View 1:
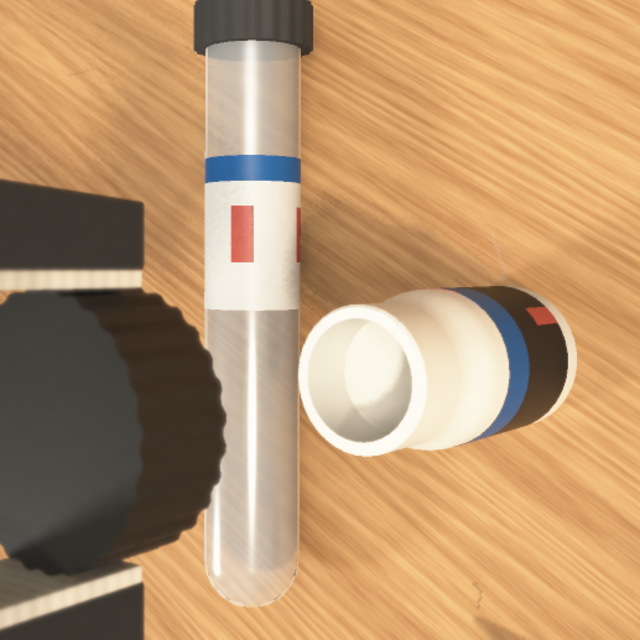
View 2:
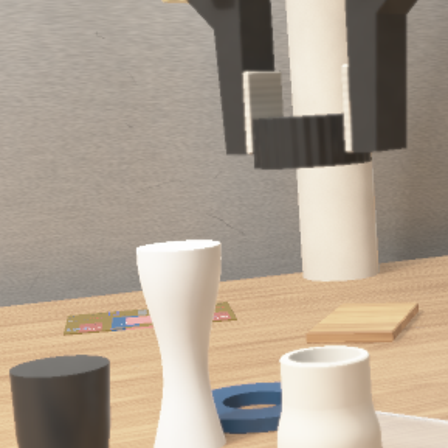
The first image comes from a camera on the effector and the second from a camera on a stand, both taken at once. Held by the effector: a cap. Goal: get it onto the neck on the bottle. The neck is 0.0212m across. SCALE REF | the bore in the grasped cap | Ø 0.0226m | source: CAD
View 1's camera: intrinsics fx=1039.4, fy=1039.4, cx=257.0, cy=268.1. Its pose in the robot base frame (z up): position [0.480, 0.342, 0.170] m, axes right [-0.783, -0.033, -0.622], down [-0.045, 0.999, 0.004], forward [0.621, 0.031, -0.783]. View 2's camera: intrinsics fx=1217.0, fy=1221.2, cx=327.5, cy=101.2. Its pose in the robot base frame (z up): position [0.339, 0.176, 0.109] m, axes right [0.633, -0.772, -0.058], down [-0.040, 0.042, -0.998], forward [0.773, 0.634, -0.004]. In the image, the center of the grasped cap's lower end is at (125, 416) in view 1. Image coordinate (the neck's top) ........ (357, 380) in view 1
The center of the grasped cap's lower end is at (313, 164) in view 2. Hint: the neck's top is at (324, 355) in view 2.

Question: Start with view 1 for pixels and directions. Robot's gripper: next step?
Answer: It's lined up and straight, so guide it straight on.
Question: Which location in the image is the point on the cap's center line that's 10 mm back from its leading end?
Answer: (52, 429)
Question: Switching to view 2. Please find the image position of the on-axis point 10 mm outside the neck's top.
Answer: (322, 313)
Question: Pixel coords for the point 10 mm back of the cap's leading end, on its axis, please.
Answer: (310, 122)
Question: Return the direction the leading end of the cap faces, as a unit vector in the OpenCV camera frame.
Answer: [0.06, 1.00, 0.00]
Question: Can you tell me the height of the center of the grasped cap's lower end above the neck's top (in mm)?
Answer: 45.1 mm
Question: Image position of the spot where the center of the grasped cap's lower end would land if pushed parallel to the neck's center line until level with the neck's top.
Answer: (324, 355)
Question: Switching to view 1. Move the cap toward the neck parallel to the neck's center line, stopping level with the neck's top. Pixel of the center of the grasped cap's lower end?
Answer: (359, 379)
